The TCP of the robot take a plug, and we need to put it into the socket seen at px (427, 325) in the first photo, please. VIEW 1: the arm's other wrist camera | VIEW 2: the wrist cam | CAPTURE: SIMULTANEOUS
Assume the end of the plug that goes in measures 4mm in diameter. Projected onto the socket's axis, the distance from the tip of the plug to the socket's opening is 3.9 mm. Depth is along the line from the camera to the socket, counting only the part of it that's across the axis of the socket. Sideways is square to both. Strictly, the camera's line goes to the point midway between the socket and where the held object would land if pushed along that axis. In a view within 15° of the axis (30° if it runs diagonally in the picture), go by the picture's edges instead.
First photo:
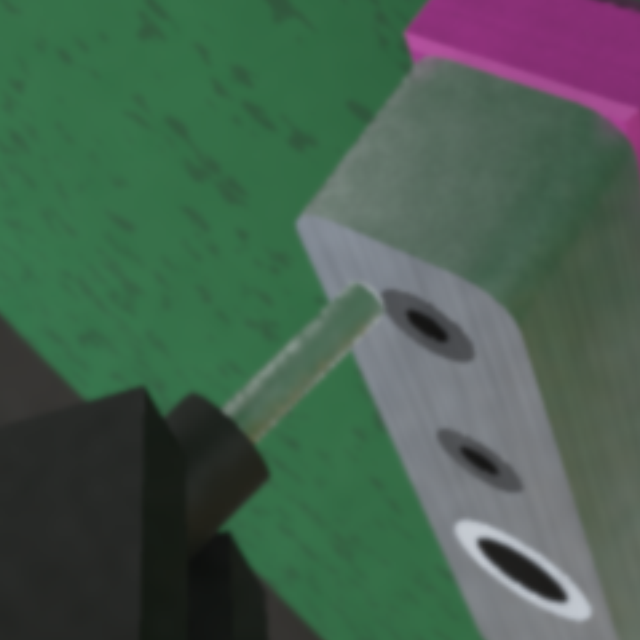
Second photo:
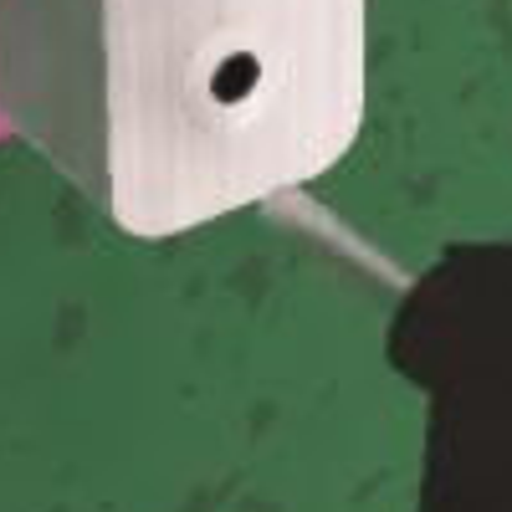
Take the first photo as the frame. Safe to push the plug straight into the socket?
Not yet. Swing the plug's rear end 9 degrees right, pivoting on its tip. Shift the plug 5.6 mm right and 8.3 mm to the far side. Then guide it straight in.
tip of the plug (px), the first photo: [371, 294]
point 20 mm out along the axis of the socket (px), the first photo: [305, 501]
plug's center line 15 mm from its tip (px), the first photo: [252, 411]
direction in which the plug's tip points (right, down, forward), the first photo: [0.71, -0.60, 0.37]
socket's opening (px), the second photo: [235, 77]
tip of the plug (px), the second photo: [272, 201]
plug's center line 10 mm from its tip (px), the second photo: [358, 262]
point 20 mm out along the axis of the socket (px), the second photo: [387, 189]
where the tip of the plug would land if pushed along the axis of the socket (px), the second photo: [245, 180]
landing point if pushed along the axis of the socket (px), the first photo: [395, 261]
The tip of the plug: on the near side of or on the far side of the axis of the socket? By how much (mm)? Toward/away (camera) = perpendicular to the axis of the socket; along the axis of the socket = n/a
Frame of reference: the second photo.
far side, 8.0 mm
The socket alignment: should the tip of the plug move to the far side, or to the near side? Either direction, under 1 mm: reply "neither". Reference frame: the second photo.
near side
